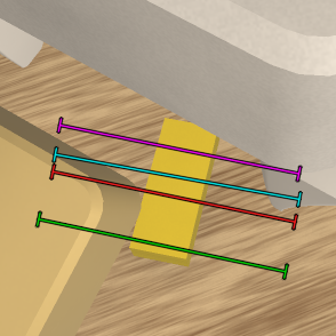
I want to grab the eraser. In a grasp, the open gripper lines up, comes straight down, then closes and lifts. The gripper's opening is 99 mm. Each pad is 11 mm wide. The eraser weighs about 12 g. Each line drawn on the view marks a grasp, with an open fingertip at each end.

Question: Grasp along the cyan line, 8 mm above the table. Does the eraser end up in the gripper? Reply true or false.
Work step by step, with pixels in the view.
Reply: Open fingertips: (55, 154) and (299, 199)
Way in: clear.
The fingers overlap it by 4 mm from their tips.
Width at the pads: 21 mm
Once gripped, the pads press on it head-on.
Weight: about 12 g
Center of mass: (176, 191), 5 mm horizontally from the middle of where it's gripped
The pads can hold that.
Answer: true
